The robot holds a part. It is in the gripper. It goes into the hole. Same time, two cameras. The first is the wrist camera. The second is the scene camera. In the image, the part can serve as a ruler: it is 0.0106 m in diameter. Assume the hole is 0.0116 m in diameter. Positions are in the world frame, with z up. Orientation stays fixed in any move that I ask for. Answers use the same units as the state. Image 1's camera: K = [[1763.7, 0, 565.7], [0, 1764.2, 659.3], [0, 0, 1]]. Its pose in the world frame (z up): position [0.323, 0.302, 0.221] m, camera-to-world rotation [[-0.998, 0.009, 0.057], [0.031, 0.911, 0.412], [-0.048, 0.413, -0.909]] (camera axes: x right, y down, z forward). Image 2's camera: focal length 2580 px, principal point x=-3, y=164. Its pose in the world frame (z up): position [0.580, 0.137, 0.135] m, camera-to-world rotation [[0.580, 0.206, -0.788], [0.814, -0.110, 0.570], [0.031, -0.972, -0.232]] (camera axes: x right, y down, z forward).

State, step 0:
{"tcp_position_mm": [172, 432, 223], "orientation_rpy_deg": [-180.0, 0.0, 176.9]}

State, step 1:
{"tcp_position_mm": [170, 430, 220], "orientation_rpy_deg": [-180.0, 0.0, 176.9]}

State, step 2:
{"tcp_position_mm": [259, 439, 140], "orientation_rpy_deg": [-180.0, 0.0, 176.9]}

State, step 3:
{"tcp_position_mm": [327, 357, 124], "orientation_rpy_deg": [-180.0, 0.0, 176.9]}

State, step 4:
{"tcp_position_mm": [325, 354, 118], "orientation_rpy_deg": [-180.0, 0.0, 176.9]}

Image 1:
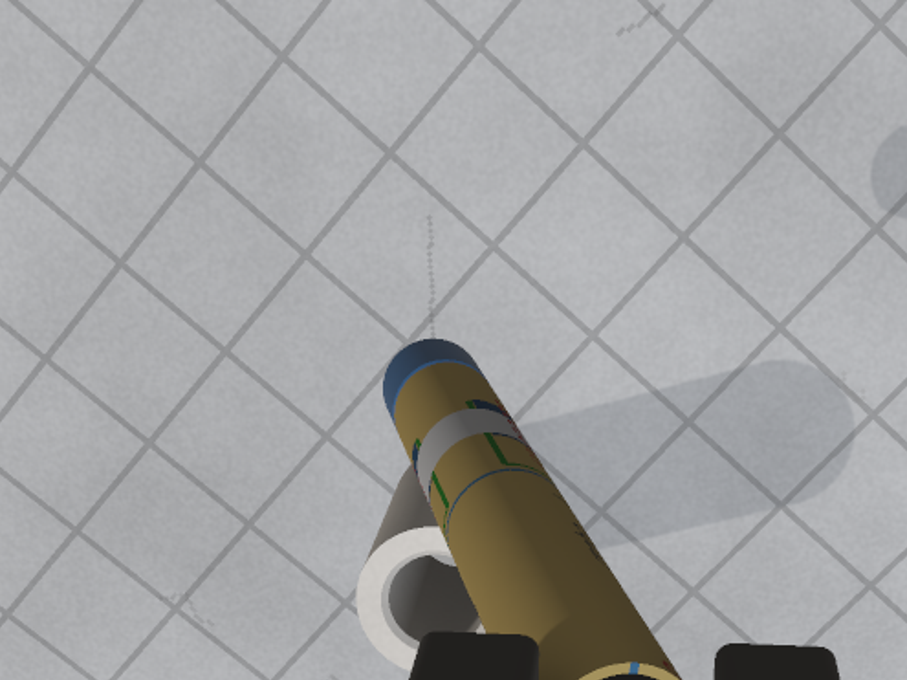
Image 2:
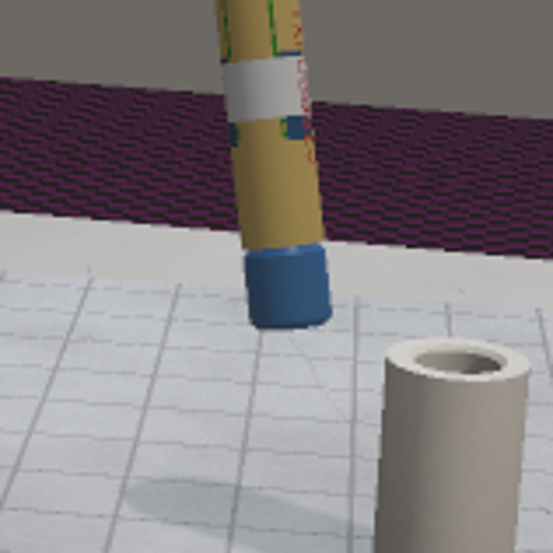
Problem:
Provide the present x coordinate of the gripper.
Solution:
325 mm
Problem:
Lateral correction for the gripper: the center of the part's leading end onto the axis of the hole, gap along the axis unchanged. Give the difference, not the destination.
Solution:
[2, 28, 0]
